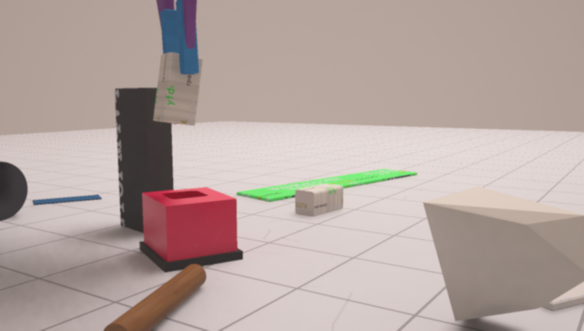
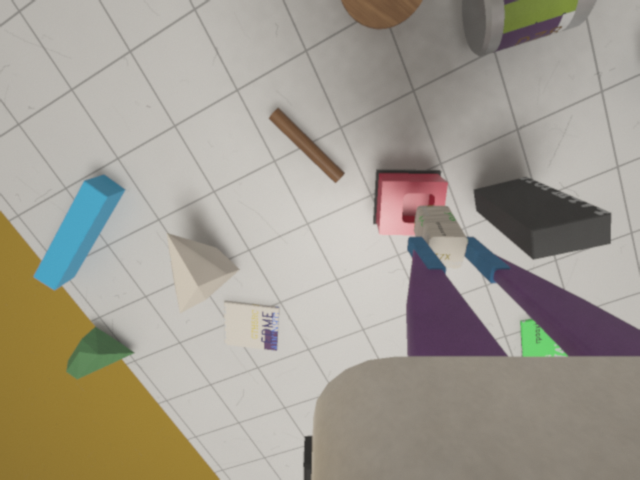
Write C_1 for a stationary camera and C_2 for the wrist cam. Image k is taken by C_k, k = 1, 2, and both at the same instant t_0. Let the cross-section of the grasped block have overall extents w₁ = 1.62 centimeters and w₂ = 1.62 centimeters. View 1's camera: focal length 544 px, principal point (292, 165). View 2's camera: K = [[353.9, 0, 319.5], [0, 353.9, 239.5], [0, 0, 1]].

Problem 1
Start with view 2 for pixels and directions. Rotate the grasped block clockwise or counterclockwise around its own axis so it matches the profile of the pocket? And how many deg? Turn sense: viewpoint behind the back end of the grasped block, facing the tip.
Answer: 0°
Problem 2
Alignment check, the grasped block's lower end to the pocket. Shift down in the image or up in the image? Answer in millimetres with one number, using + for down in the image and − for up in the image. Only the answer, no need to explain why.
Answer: 4
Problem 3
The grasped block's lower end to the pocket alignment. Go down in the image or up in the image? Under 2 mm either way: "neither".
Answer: Down
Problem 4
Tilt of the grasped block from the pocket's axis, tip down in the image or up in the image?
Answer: Up
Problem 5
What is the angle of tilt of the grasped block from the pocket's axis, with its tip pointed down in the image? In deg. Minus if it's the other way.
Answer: -9
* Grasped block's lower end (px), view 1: (173, 123)
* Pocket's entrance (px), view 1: (184, 194)
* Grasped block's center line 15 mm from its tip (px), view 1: (177, 91)
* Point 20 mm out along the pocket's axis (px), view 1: (183, 153)
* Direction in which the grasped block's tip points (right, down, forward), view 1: [-0.13, 0.99, 0.04]
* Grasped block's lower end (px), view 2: (431, 219)
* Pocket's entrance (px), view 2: (418, 208)
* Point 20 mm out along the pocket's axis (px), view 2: (424, 219)
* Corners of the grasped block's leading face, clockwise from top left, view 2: (417, 205), (450, 205), (444, 233), (413, 233)
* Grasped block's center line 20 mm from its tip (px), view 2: (440, 239)
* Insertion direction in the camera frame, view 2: [0.07, -0.37, 0.93]
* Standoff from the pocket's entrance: 35 mm
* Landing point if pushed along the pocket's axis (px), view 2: (418, 201)
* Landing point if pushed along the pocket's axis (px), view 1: (176, 195)
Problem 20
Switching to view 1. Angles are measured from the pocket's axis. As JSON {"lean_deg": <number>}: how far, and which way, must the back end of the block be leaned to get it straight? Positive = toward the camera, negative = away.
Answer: {"lean_deg": 3}
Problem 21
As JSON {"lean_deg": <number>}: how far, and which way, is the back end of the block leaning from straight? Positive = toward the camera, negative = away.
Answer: {"lean_deg": -3}
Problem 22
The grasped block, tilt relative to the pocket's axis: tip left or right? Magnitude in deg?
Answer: 9° left
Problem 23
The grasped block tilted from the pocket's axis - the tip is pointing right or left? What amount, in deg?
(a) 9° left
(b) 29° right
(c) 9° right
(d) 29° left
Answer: a
